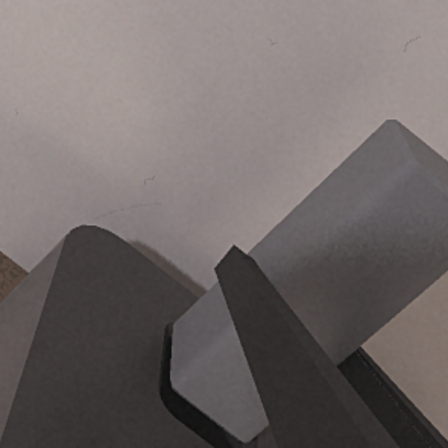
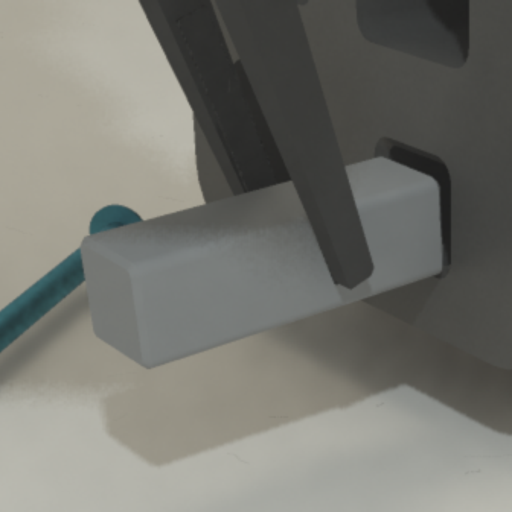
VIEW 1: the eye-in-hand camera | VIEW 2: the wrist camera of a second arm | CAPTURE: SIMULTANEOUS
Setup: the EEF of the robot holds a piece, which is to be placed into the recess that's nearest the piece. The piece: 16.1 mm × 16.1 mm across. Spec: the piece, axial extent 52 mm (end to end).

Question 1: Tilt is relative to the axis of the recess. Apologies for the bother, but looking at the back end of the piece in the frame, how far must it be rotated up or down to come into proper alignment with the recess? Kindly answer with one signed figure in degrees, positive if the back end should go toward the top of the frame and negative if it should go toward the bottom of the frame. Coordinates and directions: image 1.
-1.9°
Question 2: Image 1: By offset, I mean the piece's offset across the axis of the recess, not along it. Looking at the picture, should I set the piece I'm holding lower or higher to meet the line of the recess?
lower
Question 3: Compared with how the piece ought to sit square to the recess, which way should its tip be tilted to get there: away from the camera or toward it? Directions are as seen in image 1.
Away from the camera
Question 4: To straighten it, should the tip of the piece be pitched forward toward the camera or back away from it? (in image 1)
The tip should be pitched back away from the camera.
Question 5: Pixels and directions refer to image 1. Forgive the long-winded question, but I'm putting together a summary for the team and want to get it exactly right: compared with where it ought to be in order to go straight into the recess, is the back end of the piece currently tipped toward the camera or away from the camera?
Away
